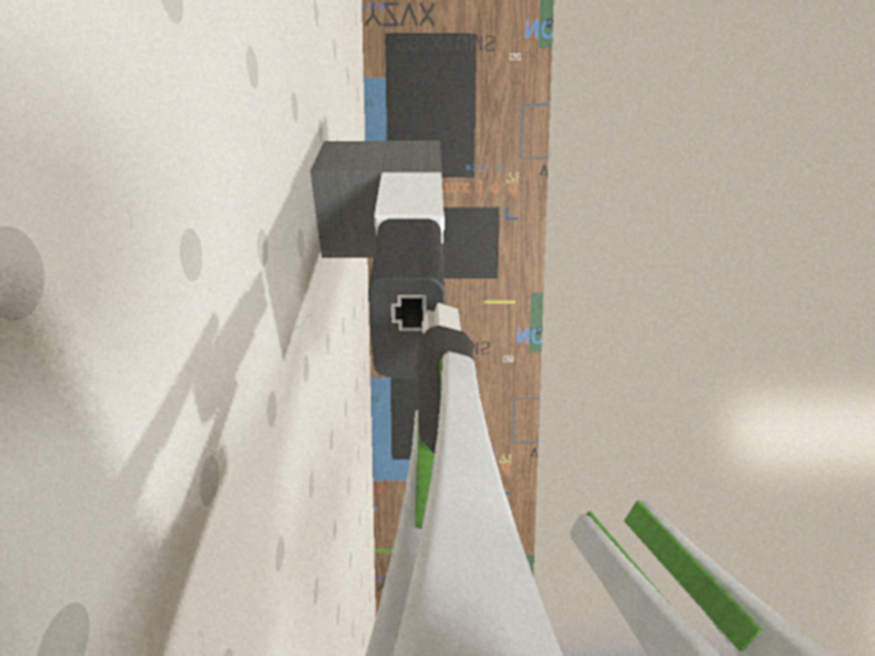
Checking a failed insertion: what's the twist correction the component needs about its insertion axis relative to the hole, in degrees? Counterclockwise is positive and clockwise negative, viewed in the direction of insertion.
19°

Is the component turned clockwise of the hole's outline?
Yes.

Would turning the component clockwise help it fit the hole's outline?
No.

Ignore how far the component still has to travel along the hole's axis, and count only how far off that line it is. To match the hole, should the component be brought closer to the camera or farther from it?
Farther

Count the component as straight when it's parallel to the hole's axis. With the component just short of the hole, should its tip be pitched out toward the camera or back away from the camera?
Out toward the camera

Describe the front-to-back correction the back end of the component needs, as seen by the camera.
Leaning away from the camera

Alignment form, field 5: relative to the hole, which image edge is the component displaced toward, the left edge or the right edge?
Right edge
